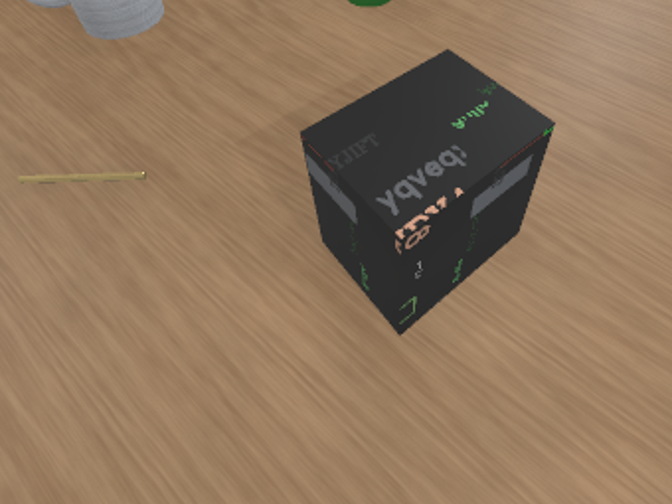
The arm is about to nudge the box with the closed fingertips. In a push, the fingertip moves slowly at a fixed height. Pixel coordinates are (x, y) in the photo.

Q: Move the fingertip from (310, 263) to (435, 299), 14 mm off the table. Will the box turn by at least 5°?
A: Yes.
